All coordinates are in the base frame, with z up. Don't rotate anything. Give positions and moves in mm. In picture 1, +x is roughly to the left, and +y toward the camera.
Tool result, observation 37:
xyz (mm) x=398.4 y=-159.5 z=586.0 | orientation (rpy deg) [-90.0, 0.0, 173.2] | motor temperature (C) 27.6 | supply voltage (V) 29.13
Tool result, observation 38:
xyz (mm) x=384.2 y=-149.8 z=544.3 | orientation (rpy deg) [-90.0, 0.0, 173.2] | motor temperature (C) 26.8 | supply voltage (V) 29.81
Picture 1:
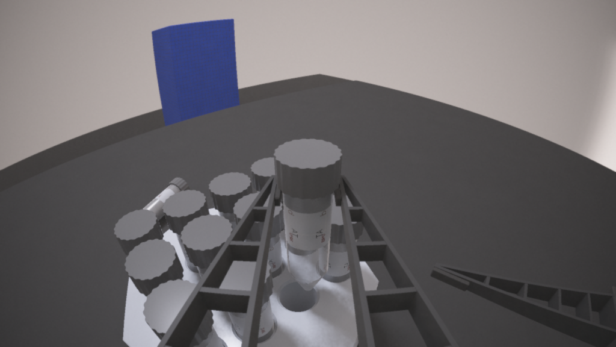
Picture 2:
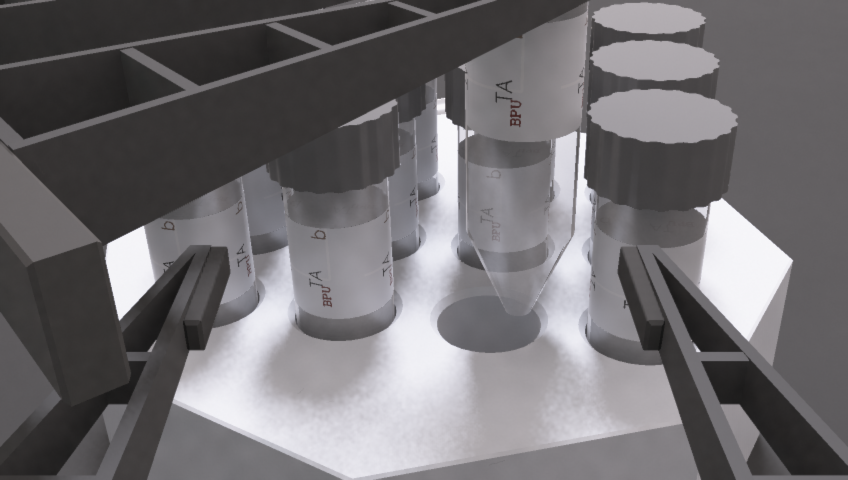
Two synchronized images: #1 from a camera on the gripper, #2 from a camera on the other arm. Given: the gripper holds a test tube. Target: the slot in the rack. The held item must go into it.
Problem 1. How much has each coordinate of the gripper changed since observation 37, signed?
x=-14.2 y=9.7 z=-41.7
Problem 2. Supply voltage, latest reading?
29.81 V
